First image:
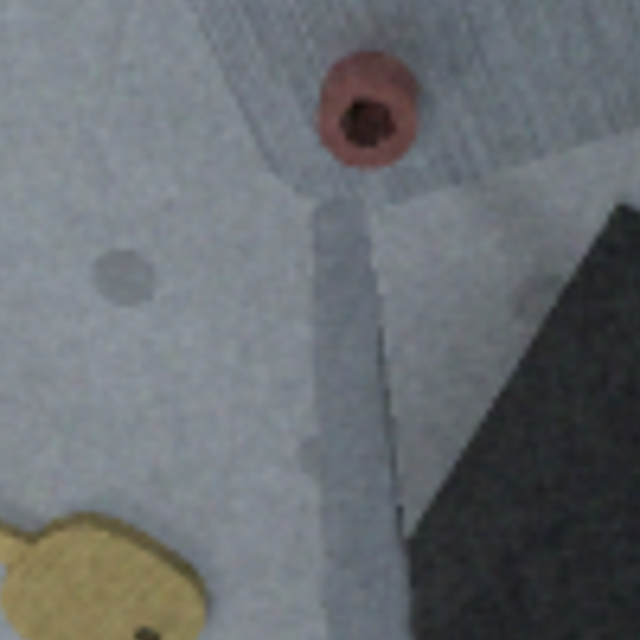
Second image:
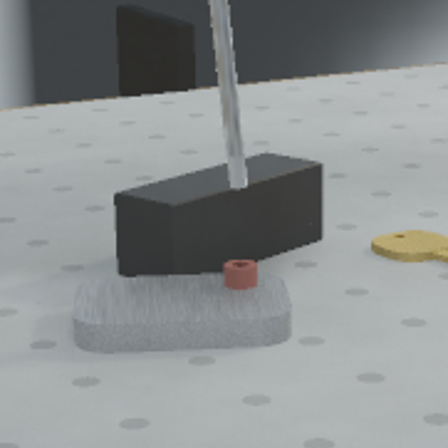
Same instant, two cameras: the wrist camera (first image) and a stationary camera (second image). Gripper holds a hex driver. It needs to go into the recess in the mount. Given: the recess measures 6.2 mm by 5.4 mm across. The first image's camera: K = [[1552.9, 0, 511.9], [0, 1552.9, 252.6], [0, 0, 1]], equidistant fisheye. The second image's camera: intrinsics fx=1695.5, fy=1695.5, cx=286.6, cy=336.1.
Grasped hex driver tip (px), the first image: (339, 220)
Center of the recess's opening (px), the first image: (366, 123)
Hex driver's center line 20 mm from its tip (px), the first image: (349, 355)
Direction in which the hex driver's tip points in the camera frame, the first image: [-0.13, -0.54, 0.83]
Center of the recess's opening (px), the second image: (240, 264)
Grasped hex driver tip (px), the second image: (239, 187)
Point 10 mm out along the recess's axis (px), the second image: (240, 233)
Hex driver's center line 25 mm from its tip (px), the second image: (230, 107)
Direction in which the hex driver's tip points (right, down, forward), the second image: [0.10, 0.96, 0.26]
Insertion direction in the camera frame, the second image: [0.01, 0.95, 0.33]
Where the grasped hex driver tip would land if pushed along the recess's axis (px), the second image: (240, 267)
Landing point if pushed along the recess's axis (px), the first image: (357, 98)
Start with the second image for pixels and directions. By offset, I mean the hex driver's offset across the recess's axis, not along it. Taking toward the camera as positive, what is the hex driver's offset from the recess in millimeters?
3.0 mm
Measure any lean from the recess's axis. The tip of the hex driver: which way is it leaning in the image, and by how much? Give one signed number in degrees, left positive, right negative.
-5°
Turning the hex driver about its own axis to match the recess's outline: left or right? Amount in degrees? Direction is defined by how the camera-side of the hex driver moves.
Hard to tell from this view: probably between 13° right and 43° right. A closer look or another angle would help.
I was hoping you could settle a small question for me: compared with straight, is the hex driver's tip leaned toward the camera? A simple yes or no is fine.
Yes
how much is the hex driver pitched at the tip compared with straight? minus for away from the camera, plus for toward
+4°
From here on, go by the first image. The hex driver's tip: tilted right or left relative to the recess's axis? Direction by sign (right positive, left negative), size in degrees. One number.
-6
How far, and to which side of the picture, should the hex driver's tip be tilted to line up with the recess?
6° to the right
